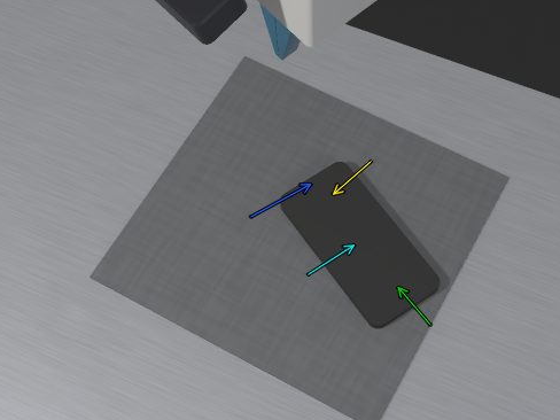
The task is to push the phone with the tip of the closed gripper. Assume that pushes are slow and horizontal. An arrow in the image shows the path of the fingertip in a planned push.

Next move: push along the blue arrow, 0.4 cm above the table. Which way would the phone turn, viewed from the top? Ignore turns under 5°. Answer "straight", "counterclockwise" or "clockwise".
clockwise
